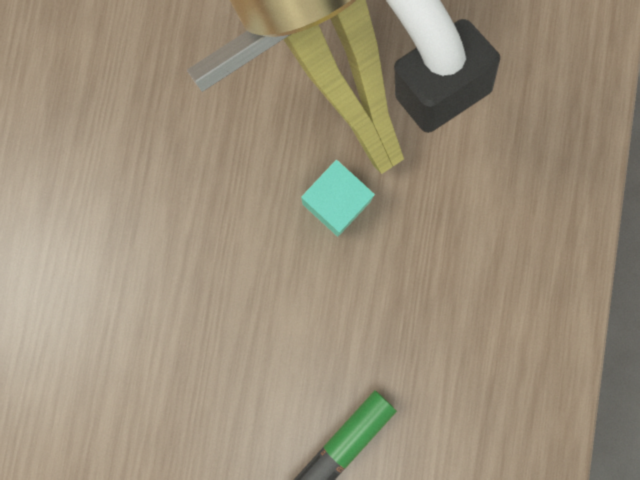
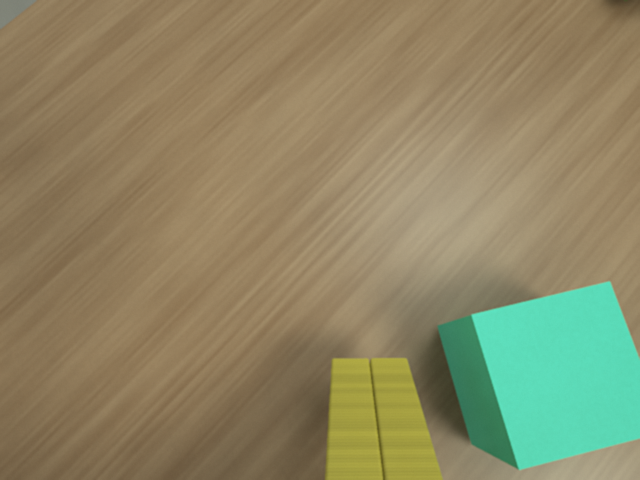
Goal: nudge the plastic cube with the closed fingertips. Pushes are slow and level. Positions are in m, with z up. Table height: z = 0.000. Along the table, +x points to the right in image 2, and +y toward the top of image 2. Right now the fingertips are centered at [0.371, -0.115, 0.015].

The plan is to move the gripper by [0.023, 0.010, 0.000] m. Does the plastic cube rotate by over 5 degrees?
Yes

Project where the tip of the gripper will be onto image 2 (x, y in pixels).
[479, 327]

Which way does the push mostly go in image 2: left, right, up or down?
right

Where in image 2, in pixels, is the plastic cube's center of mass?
[534, 370]

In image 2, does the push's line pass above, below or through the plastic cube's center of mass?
Above it

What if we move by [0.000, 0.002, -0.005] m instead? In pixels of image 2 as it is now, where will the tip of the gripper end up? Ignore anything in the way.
[365, 368]

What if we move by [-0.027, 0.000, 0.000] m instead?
[232, 376]
